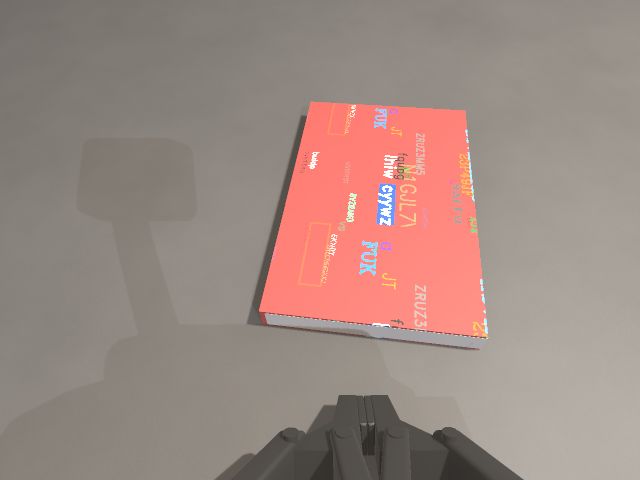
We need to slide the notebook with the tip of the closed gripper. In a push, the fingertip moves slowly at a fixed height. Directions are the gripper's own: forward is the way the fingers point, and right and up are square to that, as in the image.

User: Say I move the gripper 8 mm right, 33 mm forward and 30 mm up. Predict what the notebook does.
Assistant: It slides along with almost no turn.
